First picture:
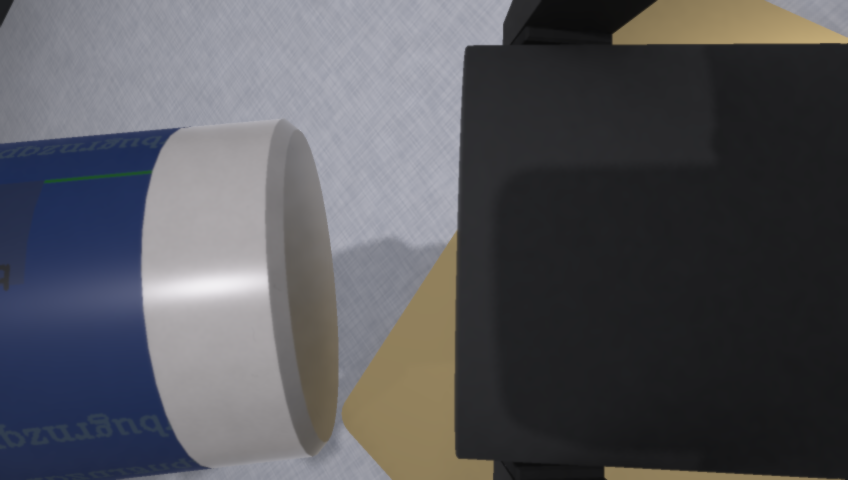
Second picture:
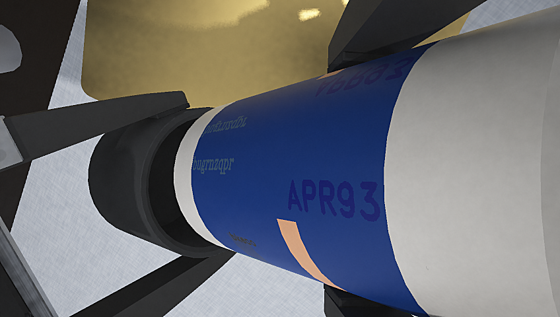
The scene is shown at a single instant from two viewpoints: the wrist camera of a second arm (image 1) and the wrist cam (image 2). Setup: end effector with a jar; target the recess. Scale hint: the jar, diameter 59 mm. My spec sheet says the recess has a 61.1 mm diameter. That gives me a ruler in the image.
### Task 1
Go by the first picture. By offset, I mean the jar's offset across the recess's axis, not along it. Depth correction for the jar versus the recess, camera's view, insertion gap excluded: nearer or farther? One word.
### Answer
farther
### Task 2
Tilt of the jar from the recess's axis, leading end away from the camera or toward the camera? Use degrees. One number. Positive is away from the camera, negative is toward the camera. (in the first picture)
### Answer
7.0
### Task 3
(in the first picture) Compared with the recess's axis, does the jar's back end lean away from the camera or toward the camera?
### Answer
toward
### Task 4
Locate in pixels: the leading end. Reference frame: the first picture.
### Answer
[317, 282]
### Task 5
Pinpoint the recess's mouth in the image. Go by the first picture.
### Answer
[462, 250]
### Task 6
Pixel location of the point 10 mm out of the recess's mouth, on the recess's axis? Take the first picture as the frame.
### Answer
[406, 249]
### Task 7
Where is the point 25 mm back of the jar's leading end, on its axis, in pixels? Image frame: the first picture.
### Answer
[177, 297]
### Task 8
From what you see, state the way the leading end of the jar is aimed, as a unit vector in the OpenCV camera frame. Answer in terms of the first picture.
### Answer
[0.99, -0.10, 0.04]
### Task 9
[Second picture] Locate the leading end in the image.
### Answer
[241, 175]
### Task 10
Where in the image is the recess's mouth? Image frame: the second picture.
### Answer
[212, 182]
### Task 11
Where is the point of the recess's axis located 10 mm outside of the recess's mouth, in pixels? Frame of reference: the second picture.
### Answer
[225, 184]
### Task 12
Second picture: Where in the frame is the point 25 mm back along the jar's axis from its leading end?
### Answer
[276, 175]
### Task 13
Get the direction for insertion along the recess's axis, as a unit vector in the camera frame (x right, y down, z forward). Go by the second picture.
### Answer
[-0.71, -0.04, 0.70]
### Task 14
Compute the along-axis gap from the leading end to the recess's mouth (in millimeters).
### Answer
26
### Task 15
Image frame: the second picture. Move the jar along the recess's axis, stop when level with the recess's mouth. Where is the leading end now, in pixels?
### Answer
[205, 171]
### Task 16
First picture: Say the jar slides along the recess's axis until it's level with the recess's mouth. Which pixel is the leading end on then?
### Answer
[461, 287]
